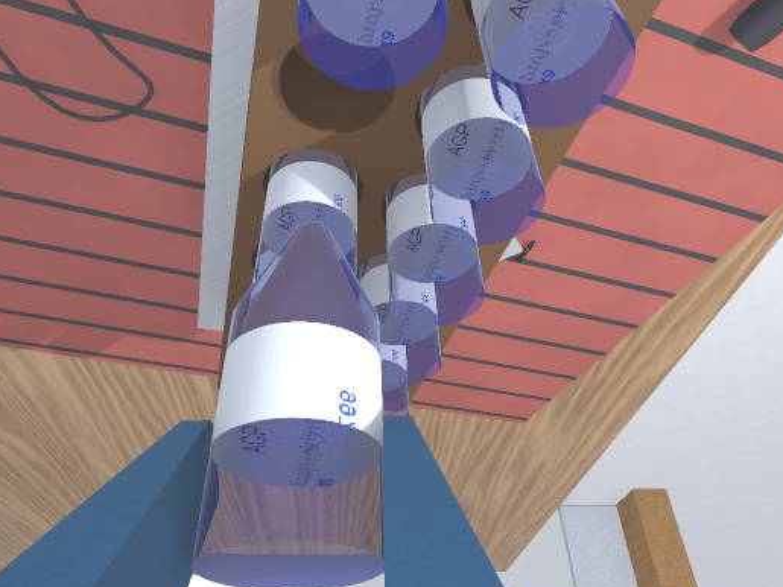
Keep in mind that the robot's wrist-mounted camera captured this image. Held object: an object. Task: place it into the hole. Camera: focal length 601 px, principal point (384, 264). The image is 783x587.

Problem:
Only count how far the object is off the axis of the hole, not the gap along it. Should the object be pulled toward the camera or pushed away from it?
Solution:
pulled
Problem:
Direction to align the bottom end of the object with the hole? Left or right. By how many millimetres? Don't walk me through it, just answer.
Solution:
Right, 3.2 mm
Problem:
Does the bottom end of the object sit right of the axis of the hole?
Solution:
No
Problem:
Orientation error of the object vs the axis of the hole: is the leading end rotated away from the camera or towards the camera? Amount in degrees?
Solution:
0.0°
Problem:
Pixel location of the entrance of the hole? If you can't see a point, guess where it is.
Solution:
(337, 86)
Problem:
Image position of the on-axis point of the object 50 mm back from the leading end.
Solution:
(295, 502)
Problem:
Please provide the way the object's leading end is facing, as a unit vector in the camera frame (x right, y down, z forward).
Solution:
[-0.03, -0.76, 0.64]
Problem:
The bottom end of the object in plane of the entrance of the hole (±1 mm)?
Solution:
No
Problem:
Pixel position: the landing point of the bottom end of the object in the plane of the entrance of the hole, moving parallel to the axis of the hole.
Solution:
(323, 92)
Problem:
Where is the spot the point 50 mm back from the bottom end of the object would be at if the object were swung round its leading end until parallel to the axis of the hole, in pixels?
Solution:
(291, 502)
